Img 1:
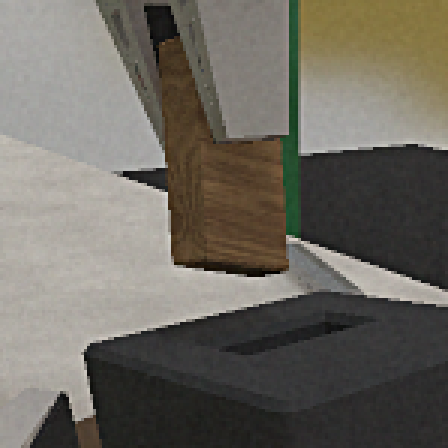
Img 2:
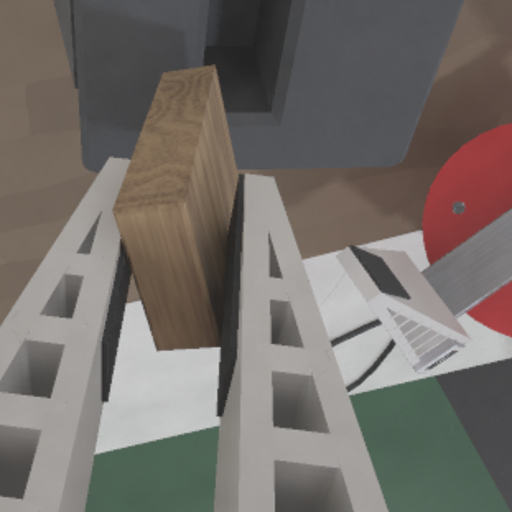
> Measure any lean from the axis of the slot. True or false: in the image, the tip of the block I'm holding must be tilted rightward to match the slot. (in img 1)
True
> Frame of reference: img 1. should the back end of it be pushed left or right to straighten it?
left
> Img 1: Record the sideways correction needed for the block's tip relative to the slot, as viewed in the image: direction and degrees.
Right, 3°
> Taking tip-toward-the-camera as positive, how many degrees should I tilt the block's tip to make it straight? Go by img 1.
-18 degrees
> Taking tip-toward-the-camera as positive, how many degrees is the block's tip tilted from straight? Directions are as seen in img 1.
18 degrees
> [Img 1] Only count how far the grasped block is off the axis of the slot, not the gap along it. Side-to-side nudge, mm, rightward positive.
9.9 mm
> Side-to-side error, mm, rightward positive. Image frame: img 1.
-9.9 mm
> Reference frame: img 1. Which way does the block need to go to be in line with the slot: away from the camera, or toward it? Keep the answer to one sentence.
It needs to go toward the camera.
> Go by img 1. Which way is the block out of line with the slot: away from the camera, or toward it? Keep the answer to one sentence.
It is out of line away from the camera.
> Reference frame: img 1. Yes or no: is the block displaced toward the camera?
No
